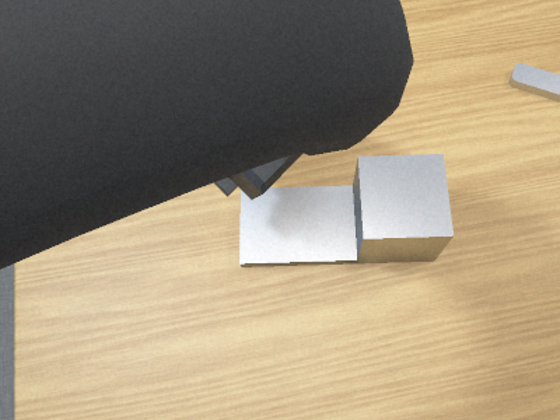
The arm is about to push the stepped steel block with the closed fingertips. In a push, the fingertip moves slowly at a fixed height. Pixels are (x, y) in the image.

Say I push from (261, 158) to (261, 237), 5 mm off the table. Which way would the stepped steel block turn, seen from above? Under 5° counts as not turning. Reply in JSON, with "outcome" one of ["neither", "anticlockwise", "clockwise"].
{"outcome": "anticlockwise"}
